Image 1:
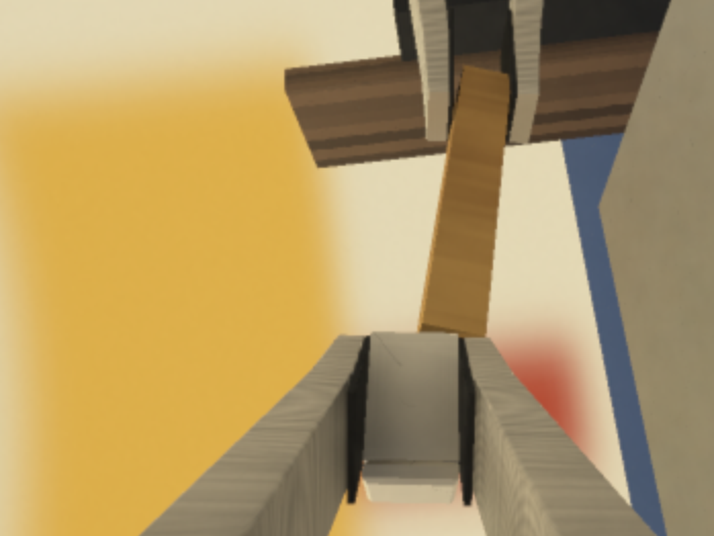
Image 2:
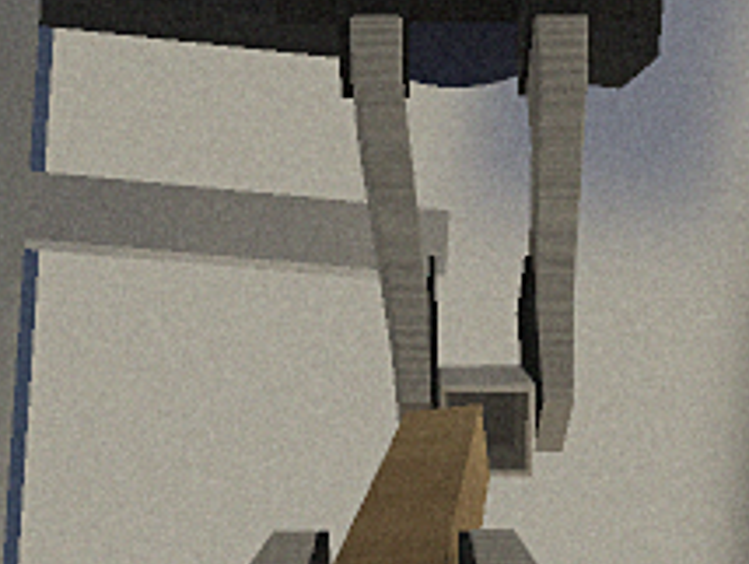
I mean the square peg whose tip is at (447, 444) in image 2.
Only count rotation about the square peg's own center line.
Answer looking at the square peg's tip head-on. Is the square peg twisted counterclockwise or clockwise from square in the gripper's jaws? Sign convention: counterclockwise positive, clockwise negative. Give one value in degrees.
-8
